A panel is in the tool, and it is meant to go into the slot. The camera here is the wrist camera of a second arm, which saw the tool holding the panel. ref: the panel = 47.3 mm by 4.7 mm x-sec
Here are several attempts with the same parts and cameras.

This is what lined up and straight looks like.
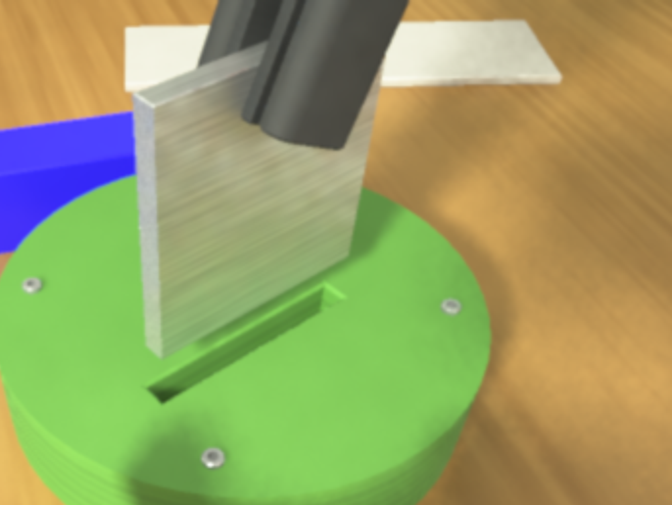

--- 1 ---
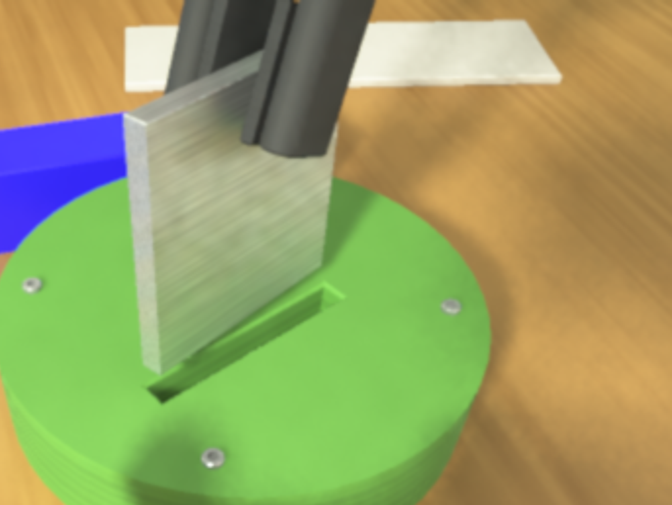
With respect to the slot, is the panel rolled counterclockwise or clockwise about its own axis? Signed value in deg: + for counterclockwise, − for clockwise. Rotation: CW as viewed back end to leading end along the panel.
7
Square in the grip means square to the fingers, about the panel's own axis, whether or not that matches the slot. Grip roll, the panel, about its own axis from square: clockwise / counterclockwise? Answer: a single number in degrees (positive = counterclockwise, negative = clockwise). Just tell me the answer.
-10
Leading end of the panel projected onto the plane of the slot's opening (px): (236, 331)

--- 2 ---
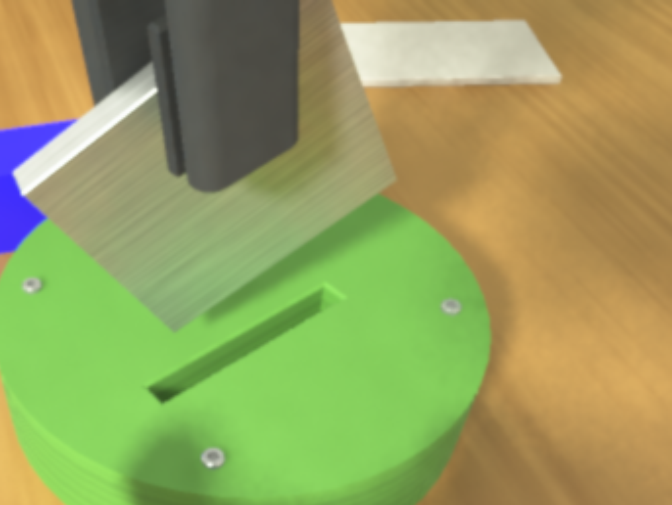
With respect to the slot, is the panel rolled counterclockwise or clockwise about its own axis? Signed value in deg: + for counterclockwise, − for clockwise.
-18
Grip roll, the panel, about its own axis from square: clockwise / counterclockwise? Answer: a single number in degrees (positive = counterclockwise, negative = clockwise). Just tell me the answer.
-18
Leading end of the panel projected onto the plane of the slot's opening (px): (267, 337)
